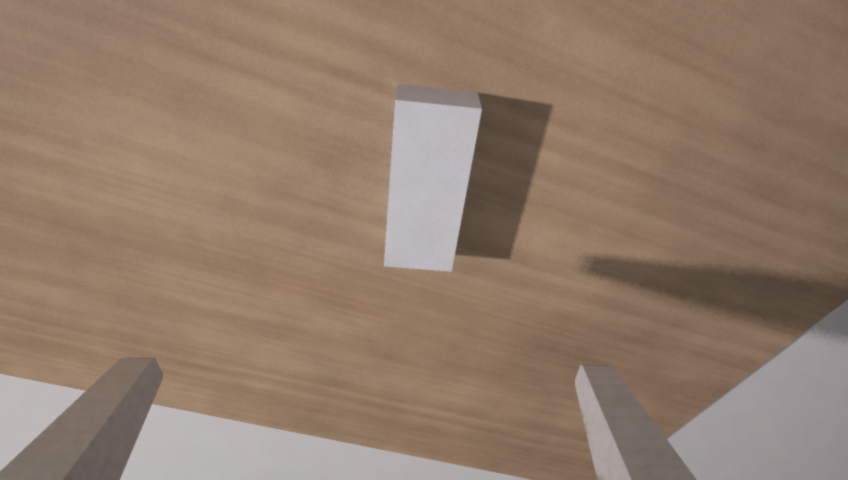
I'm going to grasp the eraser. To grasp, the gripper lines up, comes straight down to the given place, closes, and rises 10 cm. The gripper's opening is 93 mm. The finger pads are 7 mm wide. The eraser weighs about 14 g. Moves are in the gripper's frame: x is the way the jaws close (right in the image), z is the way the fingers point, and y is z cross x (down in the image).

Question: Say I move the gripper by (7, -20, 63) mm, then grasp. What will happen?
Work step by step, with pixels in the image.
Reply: Open fingertips: (255, 154) and (559, 161)
Their height above the table: 4 mm
Way in: clear.
The fingers overlap it by 9 mm from their tips.
Width at the pads: 23 mm
Once gripped, the pads press on it head-on.
Weight: about 14 g
Center of mass: (426, 186), 8 mm horizontally from the middle of where it's gripped
The pads can hold that.
Answer: It's held firmly, and lifts cleanly.
